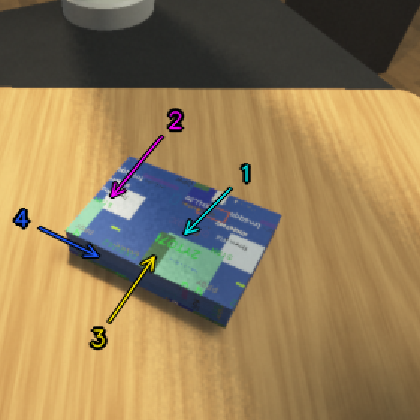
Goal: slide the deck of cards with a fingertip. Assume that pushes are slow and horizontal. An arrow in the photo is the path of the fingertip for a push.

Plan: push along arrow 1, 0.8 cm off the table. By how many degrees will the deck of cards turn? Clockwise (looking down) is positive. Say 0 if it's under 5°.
17
